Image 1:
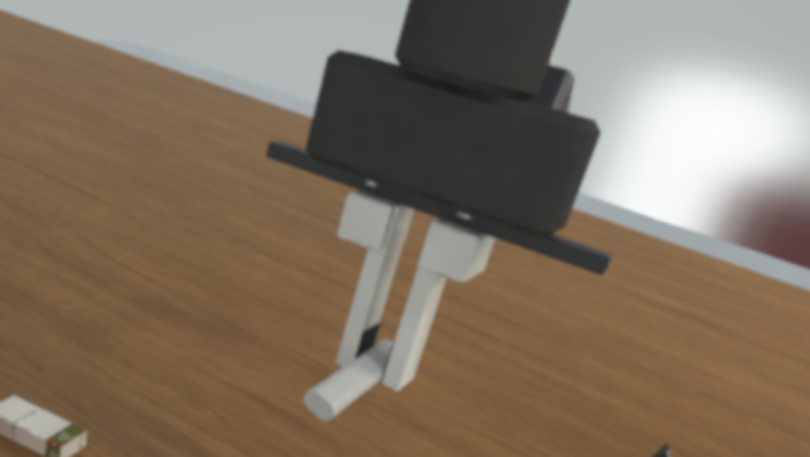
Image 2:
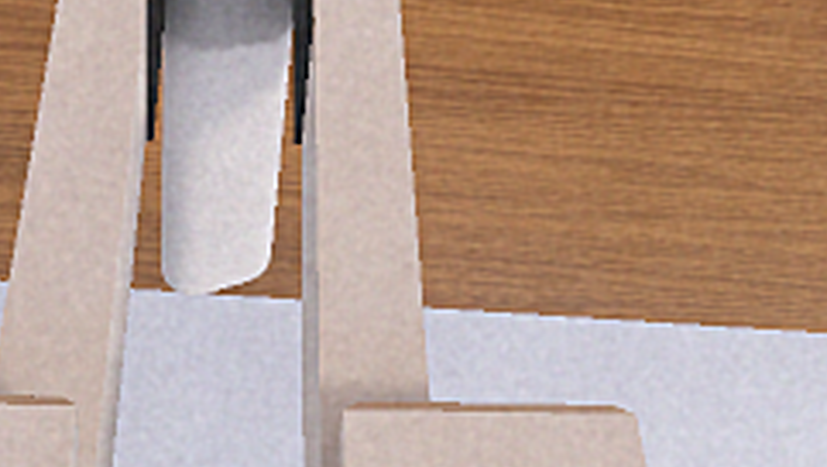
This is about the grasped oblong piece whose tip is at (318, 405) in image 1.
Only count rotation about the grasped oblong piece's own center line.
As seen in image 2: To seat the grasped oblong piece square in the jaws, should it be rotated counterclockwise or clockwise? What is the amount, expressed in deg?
clockwise, 18°
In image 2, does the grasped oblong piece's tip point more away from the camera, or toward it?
away
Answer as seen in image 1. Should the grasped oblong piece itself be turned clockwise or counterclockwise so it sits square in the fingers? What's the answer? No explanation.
counterclockwise
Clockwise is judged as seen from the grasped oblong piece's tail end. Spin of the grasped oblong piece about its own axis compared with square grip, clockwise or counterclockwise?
counterclockwise
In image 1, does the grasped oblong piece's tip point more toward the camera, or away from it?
toward
